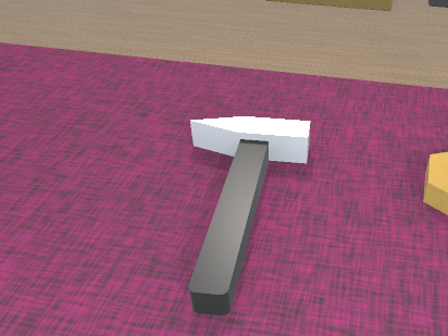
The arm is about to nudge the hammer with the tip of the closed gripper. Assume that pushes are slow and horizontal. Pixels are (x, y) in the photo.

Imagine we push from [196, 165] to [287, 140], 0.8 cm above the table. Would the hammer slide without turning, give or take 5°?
No.
